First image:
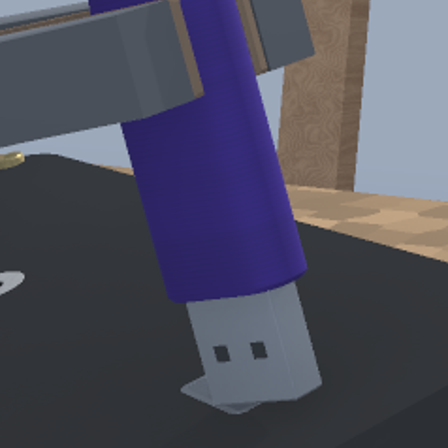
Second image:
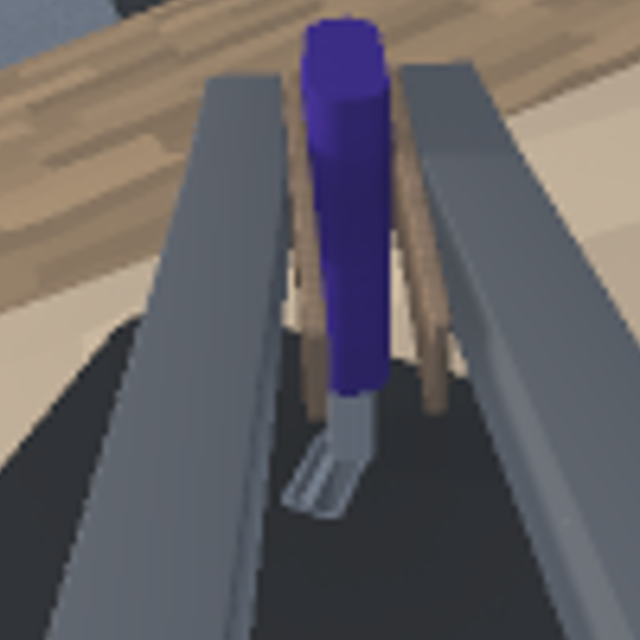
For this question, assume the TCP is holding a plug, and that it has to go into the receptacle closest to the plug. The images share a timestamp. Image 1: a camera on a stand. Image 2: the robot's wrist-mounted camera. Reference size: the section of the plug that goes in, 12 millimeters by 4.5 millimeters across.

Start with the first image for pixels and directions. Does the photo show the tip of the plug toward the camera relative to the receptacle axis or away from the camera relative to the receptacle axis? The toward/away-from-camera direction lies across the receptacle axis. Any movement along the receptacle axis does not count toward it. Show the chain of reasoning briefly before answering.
The first image: leading end at [268, 396], receptacle at [231, 389]
The second image: leading end at [348, 425], receptacle at [328, 474]
Let g be the gap along the axis, d the offset away from the first image's camera, and s the offset to the right in the first image
s ≈ 3.5 mm
In the first image it looks -1.9 mm out along the axis: 0.93 g + 0.37 d = -1.9
In the second image it looks 6.0 mm out along the axis: 0.77 g - 0.53 d + 0.37 s = 6.0
Solving: g = 0.9 mm, d = -7.5 mm
Answer: toward
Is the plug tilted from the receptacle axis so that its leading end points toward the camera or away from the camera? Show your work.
If it were straight, the plug would be seen about 68° from end-on
It's seen about 77° from end-on
Its back end leans 77 - 68 = 9° away from the camera, so its leading end points toward the camera
Answer: toward
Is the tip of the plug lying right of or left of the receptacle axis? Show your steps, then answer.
Leading end at [268, 396], receptacle at [231, 389]
Gap along the axis ≈ 0.9 mm
Pushed straight in, it lands at [270, 403]
Its miss has a component of 32.9 px right
Scale that way ≈ 9.47 px/mm
Offset = 32.9 / 9.47 = 3.5 mm
Answer: right
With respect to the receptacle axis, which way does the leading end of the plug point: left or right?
left
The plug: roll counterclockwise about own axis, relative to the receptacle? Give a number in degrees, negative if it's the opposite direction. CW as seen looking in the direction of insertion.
22
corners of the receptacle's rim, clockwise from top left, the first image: [185, 388], [224, 368], [278, 390], [239, 411]
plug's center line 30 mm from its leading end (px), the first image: [193, 123]
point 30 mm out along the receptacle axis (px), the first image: [150, 135]
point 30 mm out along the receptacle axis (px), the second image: [364, 248]
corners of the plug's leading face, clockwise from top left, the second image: [325, 391], [364, 389], [373, 461], [332, 463]
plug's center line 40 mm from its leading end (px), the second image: [346, 135]
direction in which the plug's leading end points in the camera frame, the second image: [0.05, 0.89, 0.45]
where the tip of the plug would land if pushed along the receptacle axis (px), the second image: [347, 431]
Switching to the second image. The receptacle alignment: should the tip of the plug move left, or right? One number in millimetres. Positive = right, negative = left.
-1.4
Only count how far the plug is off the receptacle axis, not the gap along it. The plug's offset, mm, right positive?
1.4 mm
